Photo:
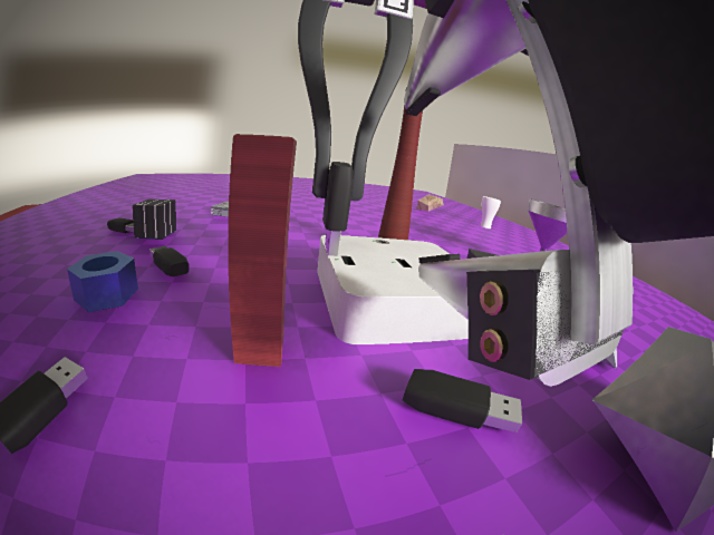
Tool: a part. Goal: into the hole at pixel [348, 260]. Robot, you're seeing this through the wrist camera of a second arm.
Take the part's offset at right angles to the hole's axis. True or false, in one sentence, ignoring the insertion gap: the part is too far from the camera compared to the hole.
False, it is not too far from the camera.
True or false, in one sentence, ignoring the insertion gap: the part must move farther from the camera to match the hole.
True, it must move farther from the camera.
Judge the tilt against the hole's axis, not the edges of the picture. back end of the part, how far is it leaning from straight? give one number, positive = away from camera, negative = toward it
-7°
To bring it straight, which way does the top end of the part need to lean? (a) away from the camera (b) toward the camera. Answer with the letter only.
a
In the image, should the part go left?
No
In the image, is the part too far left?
Yes
